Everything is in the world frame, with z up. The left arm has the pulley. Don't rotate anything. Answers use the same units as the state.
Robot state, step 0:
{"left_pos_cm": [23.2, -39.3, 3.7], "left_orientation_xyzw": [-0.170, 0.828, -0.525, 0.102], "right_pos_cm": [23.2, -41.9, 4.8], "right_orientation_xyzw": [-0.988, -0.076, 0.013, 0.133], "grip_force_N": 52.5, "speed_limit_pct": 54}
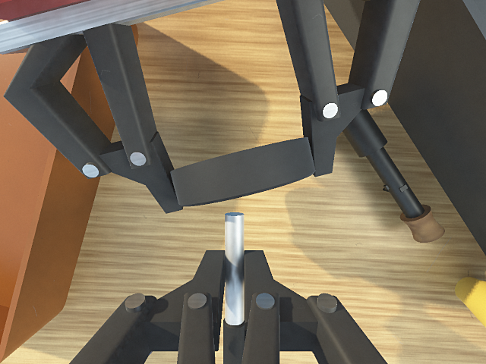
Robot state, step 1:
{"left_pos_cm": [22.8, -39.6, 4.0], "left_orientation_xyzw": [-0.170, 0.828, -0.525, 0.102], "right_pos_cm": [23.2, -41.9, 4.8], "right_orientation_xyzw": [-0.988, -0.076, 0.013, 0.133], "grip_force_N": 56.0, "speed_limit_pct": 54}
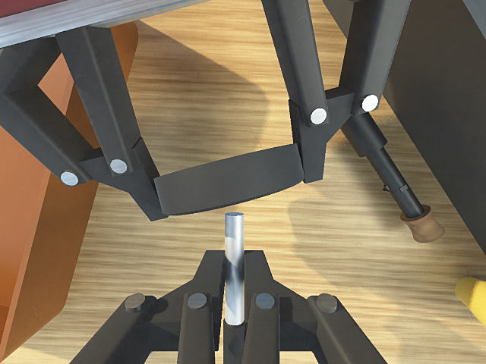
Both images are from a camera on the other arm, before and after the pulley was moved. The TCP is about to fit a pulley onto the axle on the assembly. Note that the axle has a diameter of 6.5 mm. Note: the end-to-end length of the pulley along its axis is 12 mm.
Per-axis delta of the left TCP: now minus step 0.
[-0.4, -0.3, 0.3]

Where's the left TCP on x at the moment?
22.8

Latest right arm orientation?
[-0.988, -0.076, 0.013, 0.133]
